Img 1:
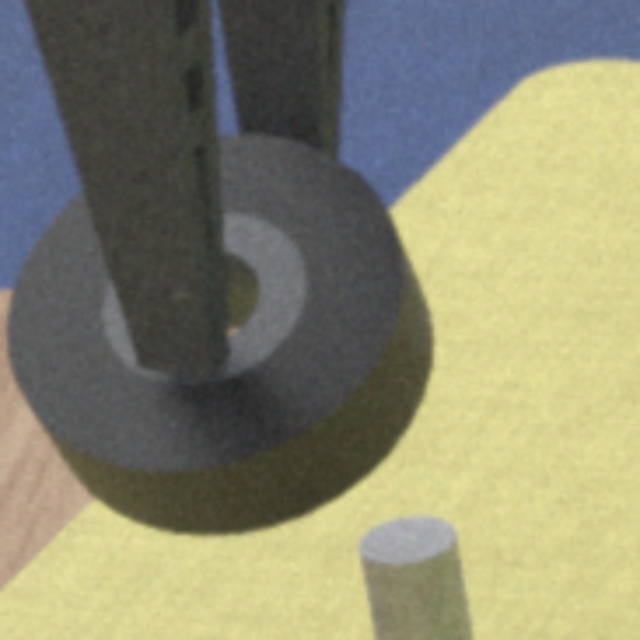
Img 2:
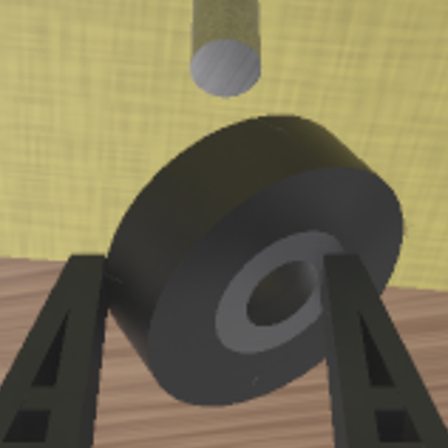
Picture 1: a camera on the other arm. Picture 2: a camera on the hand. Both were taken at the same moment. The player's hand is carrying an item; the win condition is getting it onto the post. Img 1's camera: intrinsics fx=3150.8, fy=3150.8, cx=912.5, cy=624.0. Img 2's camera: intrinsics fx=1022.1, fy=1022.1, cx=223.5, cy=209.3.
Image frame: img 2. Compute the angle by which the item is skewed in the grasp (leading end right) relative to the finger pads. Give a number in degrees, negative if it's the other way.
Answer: -30.7
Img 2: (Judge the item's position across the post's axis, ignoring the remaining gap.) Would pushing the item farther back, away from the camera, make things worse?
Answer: Yes
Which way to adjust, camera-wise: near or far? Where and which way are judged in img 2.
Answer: Near.
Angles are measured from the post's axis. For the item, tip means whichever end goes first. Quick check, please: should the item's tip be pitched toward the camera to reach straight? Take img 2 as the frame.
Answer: Yes
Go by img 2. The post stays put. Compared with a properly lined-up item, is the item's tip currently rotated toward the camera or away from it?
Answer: The tip is rotated 2.4° away from the camera.
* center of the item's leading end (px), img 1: (244, 372)
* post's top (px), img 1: (407, 539)
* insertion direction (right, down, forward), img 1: [0.07, 0.86, 0.51]
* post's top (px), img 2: (225, 69)
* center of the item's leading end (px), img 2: (229, 234)
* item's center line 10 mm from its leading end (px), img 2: (273, 284)
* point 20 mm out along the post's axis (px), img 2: (226, 174)
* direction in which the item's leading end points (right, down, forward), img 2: [-0.51, -0.57, 0.64]
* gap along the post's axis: 17.3 mm
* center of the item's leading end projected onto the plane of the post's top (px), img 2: (229, 143)
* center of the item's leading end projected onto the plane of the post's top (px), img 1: (277, 540)
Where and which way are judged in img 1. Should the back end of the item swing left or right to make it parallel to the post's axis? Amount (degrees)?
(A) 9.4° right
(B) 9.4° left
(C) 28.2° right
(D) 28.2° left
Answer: A
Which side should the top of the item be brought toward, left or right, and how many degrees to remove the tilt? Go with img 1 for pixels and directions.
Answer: Right, 9.4°
